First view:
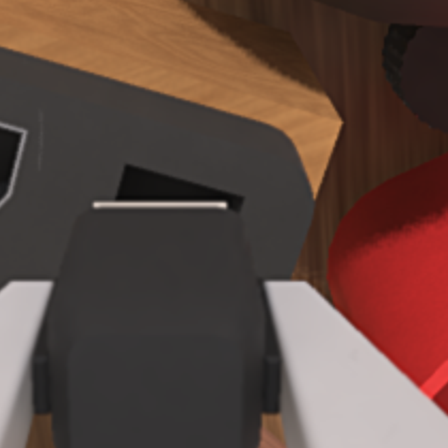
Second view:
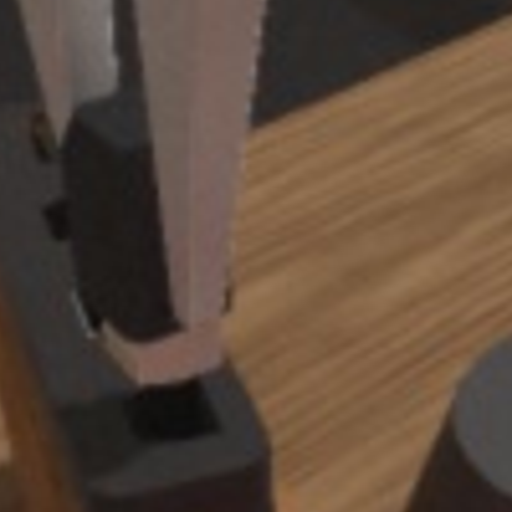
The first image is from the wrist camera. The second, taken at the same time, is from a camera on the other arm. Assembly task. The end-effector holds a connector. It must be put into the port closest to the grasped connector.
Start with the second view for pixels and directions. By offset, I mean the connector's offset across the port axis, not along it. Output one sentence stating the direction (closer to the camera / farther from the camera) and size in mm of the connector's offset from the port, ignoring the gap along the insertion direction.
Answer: The connector is 1.2 mm farther from the camera.
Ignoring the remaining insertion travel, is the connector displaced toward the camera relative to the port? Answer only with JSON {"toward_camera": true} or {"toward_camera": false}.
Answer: {"toward_camera": false}
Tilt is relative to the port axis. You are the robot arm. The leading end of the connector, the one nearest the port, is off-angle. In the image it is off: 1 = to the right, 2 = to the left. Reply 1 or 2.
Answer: 2
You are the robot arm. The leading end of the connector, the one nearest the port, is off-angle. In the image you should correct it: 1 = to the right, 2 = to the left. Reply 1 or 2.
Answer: 1
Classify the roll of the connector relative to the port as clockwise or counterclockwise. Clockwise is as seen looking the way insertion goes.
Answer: Counterclockwise
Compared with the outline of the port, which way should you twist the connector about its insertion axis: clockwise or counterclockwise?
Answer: Twist it clockwise.
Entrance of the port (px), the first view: (170, 227)
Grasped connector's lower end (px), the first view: (160, 253)
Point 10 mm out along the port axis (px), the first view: (170, 255)
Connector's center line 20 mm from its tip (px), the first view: (158, 318)
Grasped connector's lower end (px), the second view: (160, 354)
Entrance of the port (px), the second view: (169, 411)
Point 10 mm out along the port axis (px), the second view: (162, 360)
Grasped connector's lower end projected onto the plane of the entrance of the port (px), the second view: (167, 406)
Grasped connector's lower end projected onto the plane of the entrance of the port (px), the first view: (161, 225)
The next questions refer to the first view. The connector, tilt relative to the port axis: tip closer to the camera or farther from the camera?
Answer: Farther
